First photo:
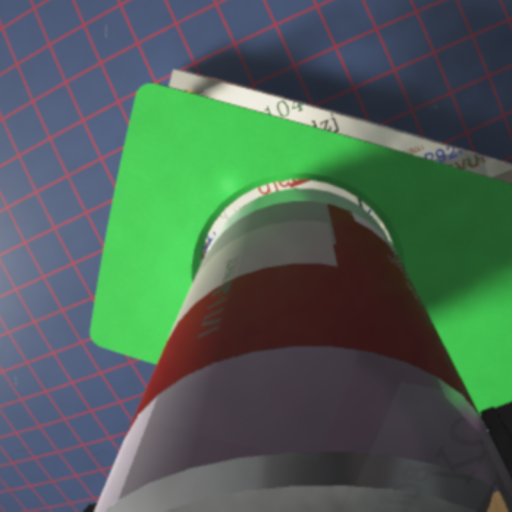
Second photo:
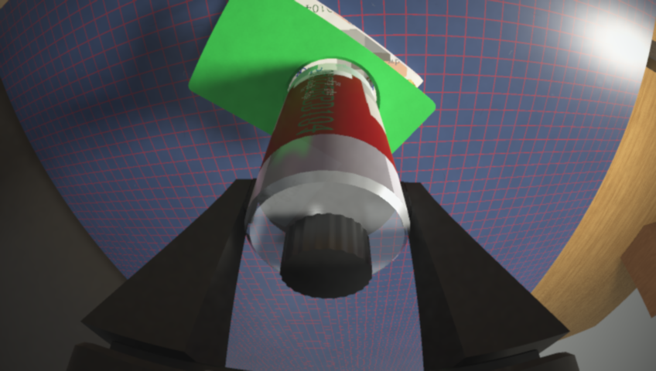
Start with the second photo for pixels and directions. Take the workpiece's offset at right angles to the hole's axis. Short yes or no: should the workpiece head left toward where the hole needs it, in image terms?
No
